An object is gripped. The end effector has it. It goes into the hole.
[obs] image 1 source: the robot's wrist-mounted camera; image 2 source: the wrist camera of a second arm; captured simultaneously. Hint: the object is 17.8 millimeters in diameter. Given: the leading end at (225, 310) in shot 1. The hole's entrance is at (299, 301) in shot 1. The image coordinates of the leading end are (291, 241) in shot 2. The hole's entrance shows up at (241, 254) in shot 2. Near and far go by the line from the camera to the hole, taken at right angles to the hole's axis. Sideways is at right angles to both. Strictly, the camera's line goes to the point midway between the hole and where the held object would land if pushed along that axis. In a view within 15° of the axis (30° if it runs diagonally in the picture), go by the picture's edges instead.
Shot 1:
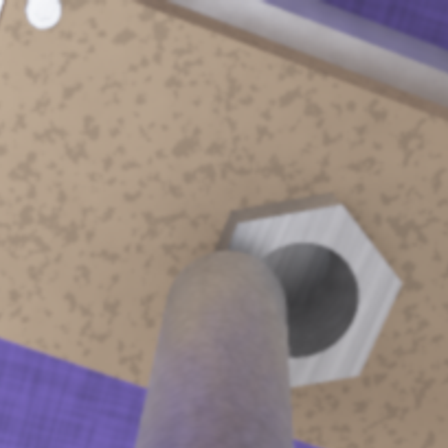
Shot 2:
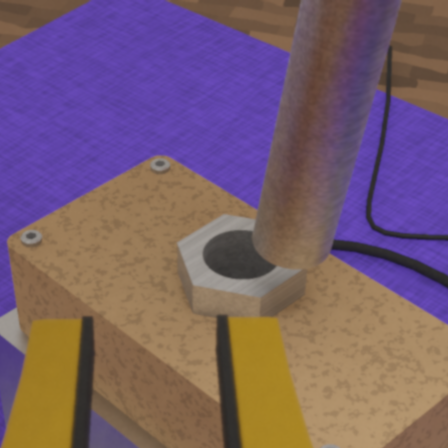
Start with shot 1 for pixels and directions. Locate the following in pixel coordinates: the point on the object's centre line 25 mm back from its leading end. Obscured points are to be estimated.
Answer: (221, 356)
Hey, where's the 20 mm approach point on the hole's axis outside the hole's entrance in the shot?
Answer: (321, 338)
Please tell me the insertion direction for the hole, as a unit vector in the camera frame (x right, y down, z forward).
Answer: [0.00, -0.43, 0.90]
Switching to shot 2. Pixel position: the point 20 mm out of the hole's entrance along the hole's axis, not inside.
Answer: (244, 184)
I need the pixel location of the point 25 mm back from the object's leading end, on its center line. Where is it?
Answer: (313, 153)
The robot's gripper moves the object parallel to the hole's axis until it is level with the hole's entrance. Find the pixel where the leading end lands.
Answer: (288, 272)
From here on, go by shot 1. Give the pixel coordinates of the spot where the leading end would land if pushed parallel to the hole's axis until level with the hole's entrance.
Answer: (218, 294)
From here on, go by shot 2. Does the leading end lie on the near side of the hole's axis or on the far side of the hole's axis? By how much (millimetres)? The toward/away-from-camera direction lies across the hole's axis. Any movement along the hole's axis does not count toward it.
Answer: 6 mm to the near side
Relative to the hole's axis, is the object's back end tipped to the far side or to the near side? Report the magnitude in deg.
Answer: 4 deg to the near side
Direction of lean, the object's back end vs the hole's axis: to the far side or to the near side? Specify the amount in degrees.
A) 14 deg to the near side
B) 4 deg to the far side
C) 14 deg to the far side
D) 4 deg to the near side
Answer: D
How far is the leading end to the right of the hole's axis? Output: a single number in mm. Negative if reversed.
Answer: 11
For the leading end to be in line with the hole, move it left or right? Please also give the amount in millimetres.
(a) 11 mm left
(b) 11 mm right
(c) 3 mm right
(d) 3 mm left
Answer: a
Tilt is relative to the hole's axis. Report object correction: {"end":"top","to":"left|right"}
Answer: {"end":"top","to":"left"}
